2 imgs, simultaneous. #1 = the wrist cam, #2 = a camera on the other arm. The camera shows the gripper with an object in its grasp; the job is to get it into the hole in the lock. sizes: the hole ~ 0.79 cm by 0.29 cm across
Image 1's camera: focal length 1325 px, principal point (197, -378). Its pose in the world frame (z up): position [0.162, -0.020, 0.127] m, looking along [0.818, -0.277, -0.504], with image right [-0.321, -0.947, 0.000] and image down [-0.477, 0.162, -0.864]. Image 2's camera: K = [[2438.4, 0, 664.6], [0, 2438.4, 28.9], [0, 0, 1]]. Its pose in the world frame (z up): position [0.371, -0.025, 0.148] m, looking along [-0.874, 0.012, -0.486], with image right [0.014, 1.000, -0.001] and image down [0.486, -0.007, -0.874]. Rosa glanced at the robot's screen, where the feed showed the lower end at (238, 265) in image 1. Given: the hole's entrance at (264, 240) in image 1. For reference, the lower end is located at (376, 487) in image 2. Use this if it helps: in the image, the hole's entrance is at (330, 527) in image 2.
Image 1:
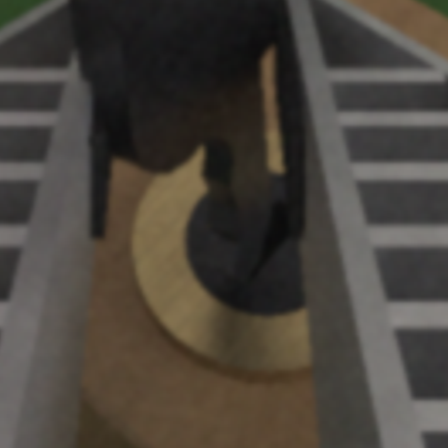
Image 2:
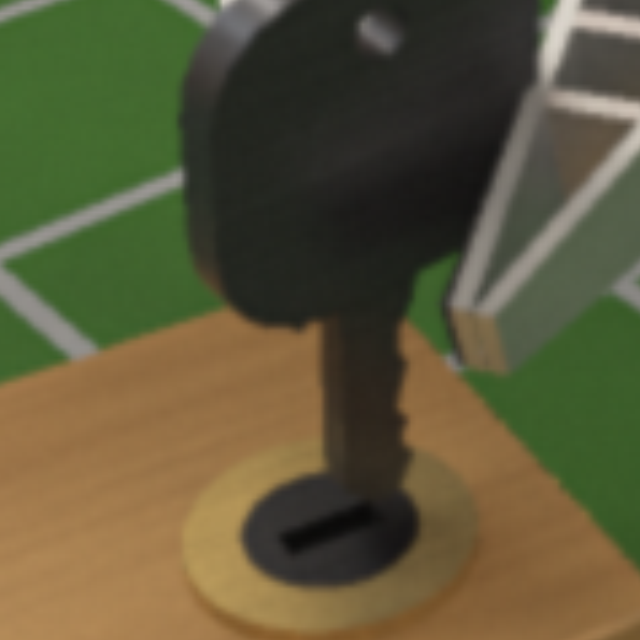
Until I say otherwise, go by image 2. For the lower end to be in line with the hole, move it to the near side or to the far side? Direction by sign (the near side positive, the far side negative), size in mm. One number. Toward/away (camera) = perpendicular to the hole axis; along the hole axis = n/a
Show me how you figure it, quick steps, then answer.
Image 2: lower end at (376, 487), hole at (330, 527)
Image 1: lower end at (238, 265), hole at (264, 240)
Let g be the gap along the axis, d the offset away from image 2's camera, and s the offset to the right in image 2
s ≈ 3.7 mm
In image 2 it looks 2.6 mm out along the axis: 0.76 g + 0.65 d - 0.01 s = 2.6
In image 1 it looks -2.0 mm out along the axis: 0.57 g - 0.7 d - 0.43 s = -2.0
Solving: g = 1.8 mm, d = 2.0 mm
Answer: 2.0

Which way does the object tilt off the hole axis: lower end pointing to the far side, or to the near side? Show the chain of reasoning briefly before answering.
If it were straight, the object would be seen about 51° from end-on
It's seen about 46° from end-on
Its top leans 51 - 46 = 5° to the near side, so its lower end points to the far side
Answer: Far side

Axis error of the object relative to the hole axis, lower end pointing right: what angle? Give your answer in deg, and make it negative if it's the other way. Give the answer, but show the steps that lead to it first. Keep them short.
Lower end at (376, 487)
30 mm back along its center line: (370, 174)
If it were straight, that would be at (352, 155)
The difference has a component of 16.1 px right
At about 14.33 px/mm, that's 16.1 / 14.33 = 1.1 mm
Its top leans asin(1.1 / 30) = 2° that way, so its lower end points left
Answer: -2

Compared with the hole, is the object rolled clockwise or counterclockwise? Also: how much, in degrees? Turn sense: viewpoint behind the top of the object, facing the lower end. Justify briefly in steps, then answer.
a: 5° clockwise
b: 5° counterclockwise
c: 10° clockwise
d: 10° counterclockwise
Across its lower end, its midline runs from (364, 494) to (388, 481)
Matched to the hole, that would run from (363, 493) to (390, 482)
So it's rolled about 10° counterclockwise
Answer: d

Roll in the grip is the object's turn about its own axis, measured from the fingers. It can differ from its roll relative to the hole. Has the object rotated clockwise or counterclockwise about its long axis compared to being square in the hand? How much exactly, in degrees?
30° clockwise
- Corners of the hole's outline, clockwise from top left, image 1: (278, 199), (305, 217), (249, 283), (222, 263)
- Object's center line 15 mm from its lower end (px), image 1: (226, 135)
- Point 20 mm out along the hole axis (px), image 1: (270, 77)
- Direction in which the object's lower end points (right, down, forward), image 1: [0.07, 0.89, 0.45]
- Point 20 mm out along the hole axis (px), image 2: (312, 313)
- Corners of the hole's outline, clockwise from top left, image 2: (275, 535), (369, 499), (386, 520), (291, 557)
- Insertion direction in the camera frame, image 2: [0.00, 0.87, 0.49]
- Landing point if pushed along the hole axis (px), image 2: (377, 505)
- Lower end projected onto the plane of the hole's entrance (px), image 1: (237, 278)

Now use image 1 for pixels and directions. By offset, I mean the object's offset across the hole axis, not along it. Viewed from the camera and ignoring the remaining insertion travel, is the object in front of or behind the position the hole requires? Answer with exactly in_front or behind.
in_front

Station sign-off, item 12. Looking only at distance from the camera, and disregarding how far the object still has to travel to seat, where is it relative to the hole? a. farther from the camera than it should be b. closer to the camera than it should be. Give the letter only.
b
